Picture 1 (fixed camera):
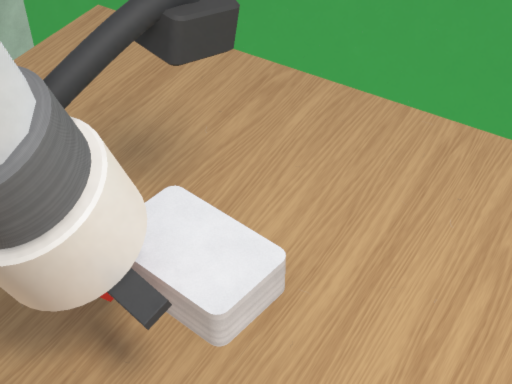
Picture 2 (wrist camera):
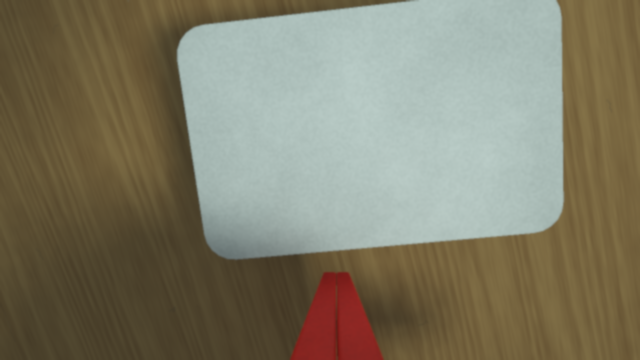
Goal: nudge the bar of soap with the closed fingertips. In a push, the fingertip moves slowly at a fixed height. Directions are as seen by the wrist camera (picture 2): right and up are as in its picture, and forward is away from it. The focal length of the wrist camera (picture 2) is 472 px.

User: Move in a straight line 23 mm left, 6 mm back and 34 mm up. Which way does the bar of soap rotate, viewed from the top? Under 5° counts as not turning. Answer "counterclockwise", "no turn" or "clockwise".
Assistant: clockwise

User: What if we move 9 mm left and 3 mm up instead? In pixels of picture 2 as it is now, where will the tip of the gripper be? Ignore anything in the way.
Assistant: [303, 284]
